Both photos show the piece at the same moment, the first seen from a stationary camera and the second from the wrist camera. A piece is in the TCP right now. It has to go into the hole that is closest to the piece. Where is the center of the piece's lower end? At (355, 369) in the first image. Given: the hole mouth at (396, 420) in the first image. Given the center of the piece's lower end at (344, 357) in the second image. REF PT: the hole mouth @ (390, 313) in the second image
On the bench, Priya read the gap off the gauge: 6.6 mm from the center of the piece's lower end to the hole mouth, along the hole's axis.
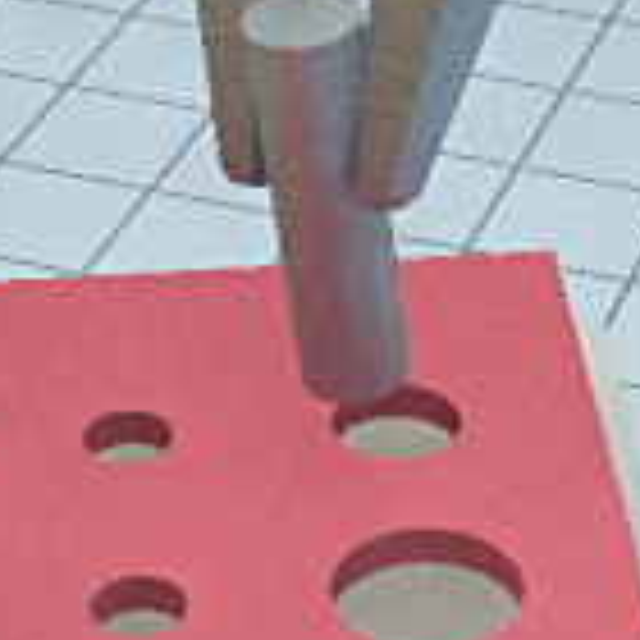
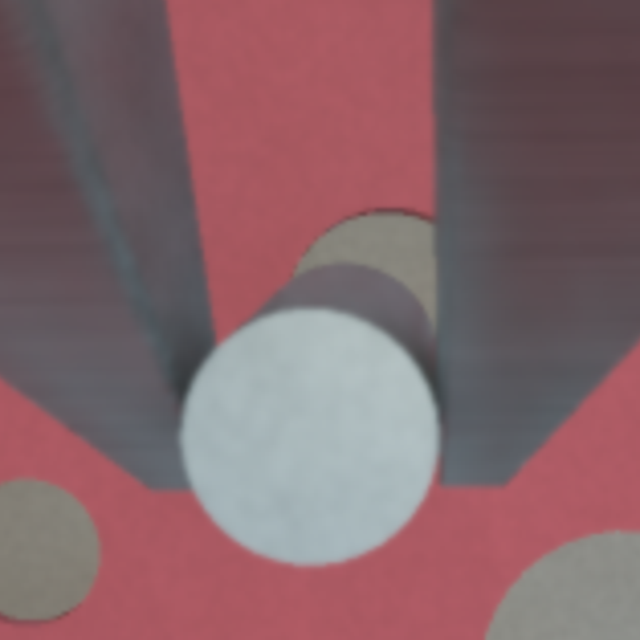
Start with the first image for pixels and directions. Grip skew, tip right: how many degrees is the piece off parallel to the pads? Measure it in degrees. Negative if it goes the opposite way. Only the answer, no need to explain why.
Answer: 0

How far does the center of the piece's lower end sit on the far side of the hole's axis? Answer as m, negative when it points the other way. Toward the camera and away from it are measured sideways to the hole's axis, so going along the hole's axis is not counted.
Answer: -0.0010

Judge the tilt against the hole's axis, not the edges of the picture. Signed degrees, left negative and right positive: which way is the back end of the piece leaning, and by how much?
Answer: -7°

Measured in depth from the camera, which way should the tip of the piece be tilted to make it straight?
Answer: Toward the camera

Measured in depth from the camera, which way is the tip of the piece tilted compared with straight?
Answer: Away from the camera
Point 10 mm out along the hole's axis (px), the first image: (397, 332)
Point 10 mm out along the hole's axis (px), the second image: (400, 306)
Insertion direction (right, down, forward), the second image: [-0.06, -0.09, 0.99]
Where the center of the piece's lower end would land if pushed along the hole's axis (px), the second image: (340, 359)
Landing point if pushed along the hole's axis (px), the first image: (355, 427)

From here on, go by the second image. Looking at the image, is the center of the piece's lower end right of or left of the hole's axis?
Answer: Left

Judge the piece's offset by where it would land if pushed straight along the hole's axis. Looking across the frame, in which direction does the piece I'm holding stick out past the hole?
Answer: To the left.

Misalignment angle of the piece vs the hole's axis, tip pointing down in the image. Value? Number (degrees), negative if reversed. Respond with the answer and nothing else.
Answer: -6

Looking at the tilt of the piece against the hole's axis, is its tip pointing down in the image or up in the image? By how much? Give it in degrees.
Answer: Up, 6 deg

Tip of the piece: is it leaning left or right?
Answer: Right.
